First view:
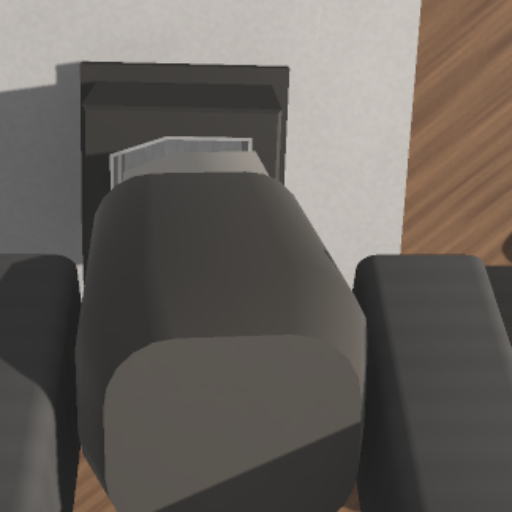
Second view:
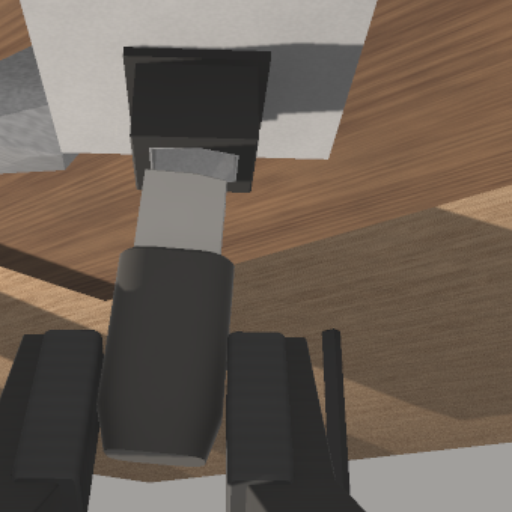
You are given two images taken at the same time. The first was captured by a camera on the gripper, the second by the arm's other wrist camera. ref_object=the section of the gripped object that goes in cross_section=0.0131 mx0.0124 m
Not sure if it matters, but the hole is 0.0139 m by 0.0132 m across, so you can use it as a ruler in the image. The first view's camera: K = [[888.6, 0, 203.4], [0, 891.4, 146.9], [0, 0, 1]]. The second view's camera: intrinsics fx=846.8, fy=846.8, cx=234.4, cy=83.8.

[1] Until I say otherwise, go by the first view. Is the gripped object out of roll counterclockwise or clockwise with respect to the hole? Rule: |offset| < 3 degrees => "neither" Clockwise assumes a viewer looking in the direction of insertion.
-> neither

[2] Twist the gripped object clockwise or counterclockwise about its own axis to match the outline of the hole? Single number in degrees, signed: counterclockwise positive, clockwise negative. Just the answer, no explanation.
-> -1

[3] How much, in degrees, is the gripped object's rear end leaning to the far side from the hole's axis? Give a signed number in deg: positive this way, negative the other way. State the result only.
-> -1

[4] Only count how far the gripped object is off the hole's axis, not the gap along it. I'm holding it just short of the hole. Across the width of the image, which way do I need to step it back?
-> To the left.

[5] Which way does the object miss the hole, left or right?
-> right

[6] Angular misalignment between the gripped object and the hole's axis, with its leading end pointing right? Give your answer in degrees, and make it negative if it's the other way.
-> -4

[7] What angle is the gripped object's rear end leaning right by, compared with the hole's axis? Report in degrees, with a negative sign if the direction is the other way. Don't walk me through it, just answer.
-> 4
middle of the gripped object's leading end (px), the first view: (189, 211)
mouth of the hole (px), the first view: (180, 200)
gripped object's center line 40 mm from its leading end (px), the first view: (230, 422)
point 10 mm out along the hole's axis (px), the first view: (177, 233)
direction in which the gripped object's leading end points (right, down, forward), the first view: [-0.07, -0.23, 0.97]
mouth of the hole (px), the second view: (194, 167)
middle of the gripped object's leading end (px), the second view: (187, 187)
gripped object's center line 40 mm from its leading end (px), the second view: (156, 444)
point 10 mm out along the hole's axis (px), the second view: (192, 222)
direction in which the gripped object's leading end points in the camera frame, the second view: [0.08, -0.85, 0.52]
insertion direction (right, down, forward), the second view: [0.00, -0.85, 0.53]
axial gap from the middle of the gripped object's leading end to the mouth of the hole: 3.7 mm
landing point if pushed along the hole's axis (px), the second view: (187, 167)
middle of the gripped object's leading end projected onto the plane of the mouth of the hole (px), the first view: (190, 200)
